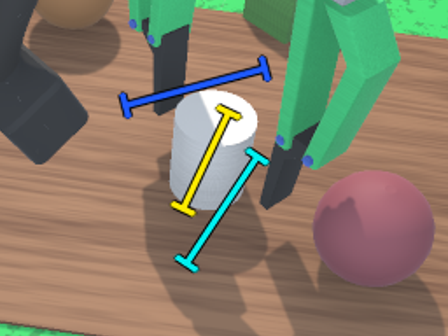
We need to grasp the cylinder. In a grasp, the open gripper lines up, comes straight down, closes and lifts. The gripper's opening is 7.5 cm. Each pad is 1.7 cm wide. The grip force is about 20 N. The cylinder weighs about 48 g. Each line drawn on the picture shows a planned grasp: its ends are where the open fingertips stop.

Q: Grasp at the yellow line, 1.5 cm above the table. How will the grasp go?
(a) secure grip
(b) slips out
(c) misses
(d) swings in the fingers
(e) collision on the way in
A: a
